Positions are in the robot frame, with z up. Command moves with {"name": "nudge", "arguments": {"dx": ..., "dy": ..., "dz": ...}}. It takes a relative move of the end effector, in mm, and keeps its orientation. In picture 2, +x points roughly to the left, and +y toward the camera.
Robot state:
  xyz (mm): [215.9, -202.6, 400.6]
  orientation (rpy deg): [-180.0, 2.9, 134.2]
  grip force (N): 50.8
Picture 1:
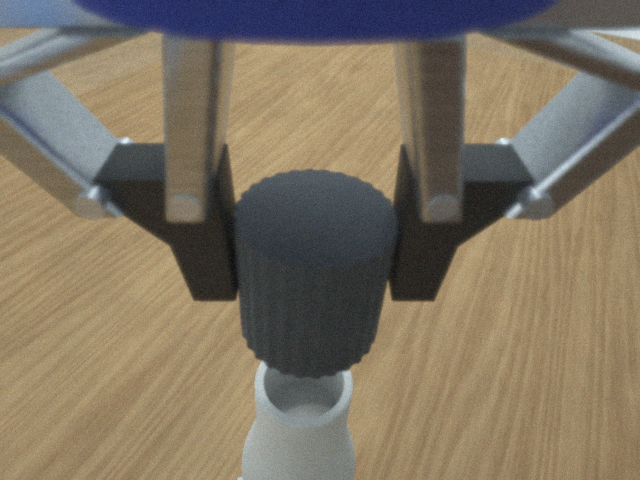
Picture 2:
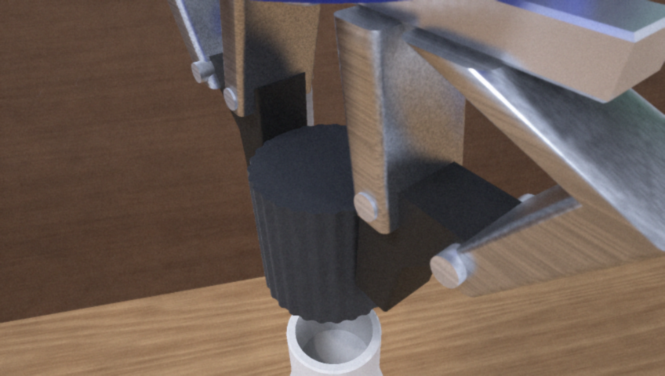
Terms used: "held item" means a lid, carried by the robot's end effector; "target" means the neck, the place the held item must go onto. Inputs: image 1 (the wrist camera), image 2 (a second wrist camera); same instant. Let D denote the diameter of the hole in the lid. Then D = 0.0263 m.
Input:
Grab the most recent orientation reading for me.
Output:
[-180.0, 2.9, 134.2]
